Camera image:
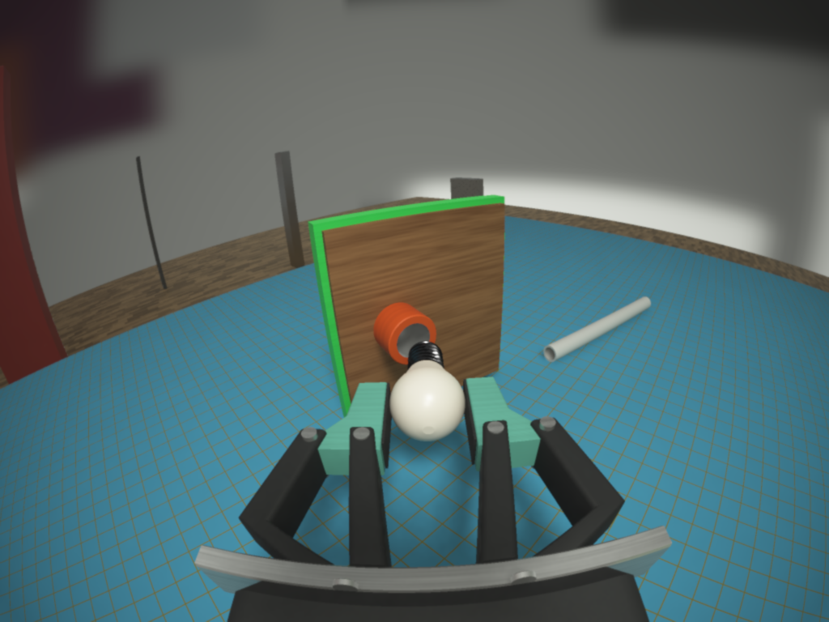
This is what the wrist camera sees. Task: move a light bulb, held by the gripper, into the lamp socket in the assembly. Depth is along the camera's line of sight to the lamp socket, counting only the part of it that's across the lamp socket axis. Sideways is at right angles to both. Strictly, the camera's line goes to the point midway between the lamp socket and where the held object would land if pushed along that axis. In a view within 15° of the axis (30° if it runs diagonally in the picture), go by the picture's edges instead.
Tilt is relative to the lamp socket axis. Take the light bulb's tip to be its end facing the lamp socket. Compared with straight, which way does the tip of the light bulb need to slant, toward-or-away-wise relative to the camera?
Toward the camera
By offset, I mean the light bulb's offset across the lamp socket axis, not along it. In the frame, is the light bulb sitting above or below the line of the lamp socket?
Below
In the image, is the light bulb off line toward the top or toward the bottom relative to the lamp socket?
Toward the bottom
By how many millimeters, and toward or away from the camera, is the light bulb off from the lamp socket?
6.6 mm away from the camera.
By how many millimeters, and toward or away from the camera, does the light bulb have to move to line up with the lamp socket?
6.6 mm toward the camera.
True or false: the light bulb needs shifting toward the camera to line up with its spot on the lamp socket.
True
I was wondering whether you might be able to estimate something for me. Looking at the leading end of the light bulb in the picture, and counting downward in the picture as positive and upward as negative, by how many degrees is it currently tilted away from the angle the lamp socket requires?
-24°
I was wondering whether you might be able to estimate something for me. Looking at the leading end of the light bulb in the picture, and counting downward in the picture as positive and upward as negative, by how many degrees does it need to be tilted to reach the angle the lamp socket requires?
+24°
